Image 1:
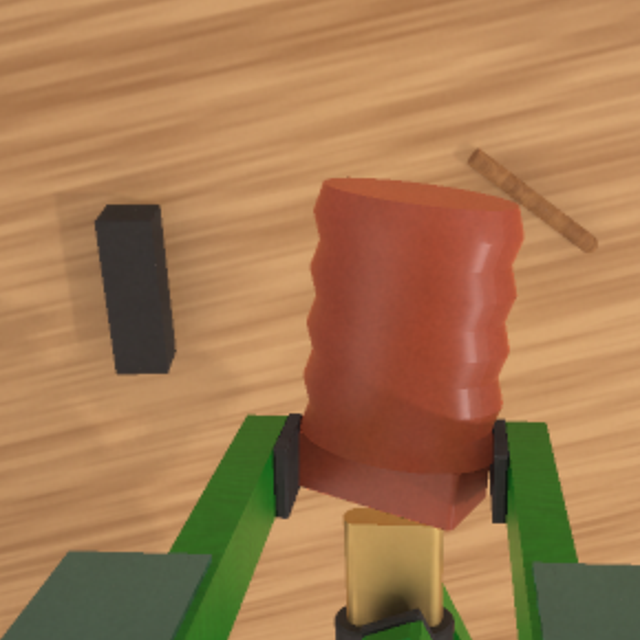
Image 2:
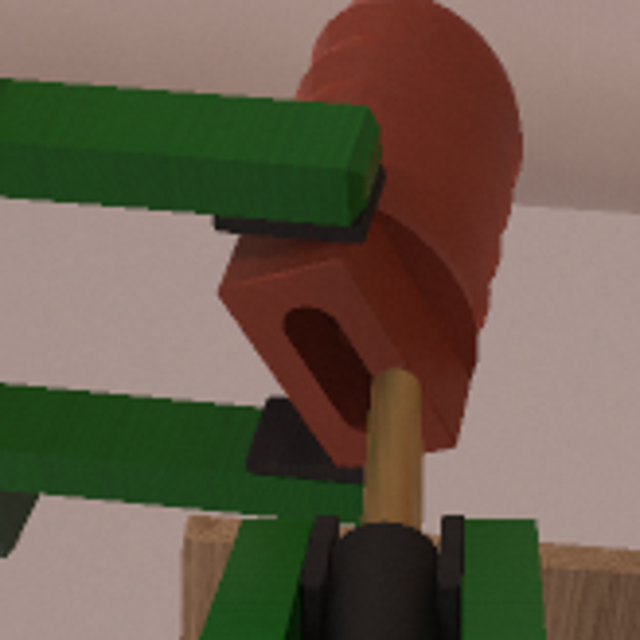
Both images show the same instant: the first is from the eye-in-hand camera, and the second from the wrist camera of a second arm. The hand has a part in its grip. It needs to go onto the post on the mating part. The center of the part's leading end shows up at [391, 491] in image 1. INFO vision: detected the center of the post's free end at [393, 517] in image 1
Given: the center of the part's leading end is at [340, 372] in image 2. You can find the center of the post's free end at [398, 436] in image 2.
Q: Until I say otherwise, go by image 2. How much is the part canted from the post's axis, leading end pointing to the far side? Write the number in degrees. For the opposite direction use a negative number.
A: 6

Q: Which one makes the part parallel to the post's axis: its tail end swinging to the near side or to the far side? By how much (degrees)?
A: Far side, 6°

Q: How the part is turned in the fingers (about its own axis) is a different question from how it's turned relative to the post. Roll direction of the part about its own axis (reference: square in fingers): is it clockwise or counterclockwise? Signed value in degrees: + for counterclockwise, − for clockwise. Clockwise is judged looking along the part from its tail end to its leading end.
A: -23

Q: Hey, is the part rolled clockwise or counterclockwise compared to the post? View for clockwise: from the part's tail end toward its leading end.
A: Clockwise

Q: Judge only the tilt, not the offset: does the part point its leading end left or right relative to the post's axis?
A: Left

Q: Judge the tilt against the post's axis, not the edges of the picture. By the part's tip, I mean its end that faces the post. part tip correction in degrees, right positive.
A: 8
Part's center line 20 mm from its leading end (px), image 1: [402, 376]
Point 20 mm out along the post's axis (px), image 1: [393, 417]
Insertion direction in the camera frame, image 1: [-0.02, 0.89, 0.45]
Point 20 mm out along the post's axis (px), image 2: [405, 312]
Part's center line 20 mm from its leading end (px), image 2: [377, 248]
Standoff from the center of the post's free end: 9.7 mm
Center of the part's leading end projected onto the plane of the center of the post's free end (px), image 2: [334, 435]
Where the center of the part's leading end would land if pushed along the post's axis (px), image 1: [392, 539]
